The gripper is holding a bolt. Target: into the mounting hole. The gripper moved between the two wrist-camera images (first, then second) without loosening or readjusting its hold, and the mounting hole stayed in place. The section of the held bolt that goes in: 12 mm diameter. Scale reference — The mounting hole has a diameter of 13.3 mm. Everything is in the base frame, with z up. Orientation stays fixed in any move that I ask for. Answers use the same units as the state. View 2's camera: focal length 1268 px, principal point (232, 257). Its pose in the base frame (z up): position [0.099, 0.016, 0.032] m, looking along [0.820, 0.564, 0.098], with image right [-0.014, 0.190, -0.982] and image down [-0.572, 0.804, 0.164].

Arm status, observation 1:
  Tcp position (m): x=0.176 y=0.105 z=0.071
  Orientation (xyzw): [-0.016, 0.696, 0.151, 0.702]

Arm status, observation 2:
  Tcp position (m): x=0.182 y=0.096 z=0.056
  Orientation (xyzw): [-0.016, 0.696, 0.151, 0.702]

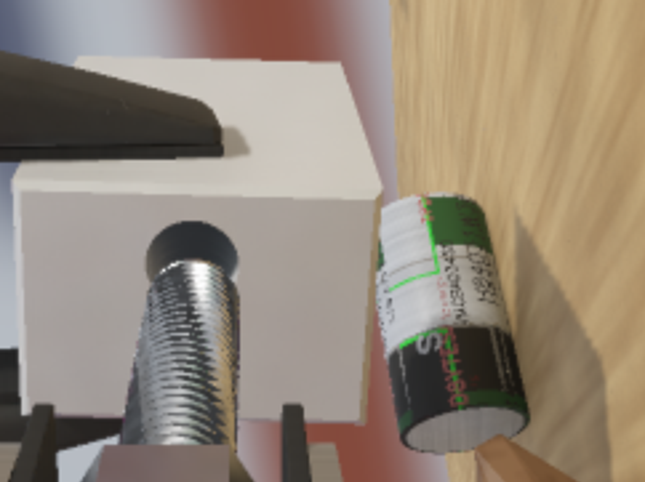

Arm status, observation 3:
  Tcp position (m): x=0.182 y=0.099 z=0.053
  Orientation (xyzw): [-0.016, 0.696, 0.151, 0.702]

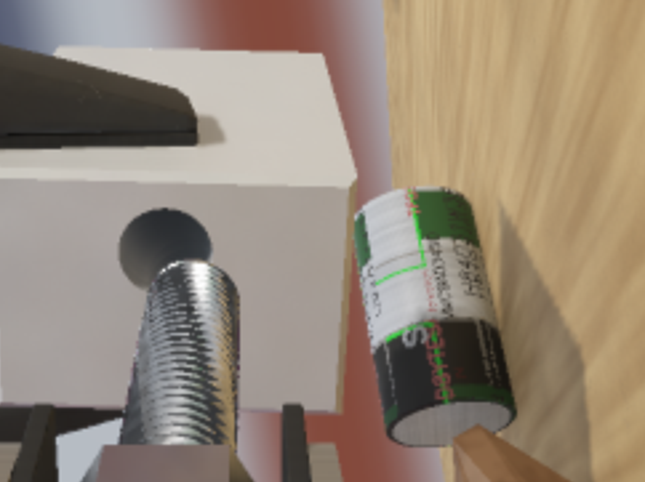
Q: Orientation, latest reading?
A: [-0.016, 0.696, 0.151, 0.702]

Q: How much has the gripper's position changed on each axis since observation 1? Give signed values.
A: x=0.006 y=-0.006 z=-0.018
